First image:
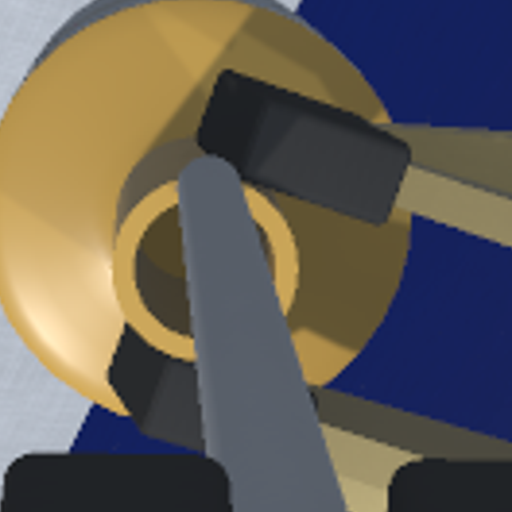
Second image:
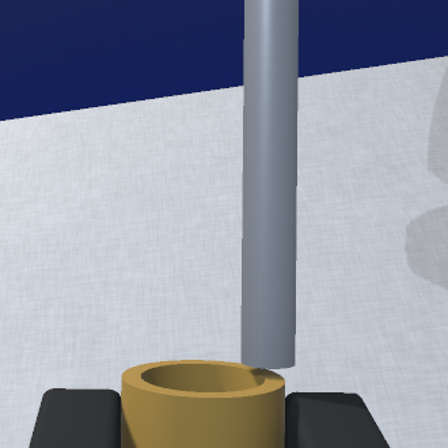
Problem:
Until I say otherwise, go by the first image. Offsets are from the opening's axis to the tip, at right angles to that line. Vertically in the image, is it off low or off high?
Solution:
High
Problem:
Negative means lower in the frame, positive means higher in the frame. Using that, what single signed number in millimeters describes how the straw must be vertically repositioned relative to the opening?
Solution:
-7.7 mm
